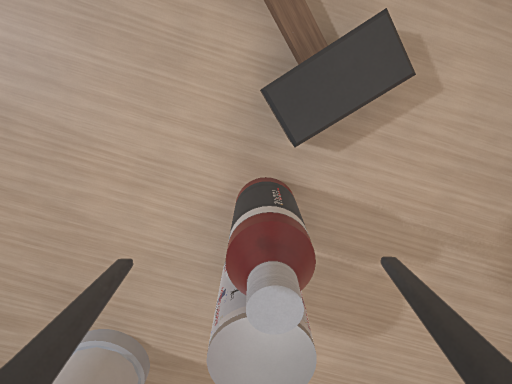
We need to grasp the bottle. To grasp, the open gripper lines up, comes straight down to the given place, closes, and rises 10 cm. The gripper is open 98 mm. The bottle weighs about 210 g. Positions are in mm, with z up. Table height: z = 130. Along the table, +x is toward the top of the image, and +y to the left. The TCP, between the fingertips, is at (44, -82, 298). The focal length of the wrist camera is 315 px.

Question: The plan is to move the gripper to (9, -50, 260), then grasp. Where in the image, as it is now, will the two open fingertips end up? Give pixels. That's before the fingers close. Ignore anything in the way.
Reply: (106, 283) and (287, 282)

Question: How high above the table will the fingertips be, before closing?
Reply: 130 mm

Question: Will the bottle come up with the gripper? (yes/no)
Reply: no

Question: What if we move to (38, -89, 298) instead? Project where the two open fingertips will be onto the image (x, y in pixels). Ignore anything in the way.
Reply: (151, 274) and (395, 272)

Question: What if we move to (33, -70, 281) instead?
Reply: (124, 263) and (338, 262)

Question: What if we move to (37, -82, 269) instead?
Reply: (156, 244) and (356, 243)

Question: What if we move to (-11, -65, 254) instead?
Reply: (142, 308) and (311, 307)

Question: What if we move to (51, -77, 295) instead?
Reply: (119, 241) and (366, 240)

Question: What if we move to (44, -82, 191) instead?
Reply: (188, 187) and (324, 186)

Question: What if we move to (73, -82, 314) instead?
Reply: (104, 205) and (409, 203)
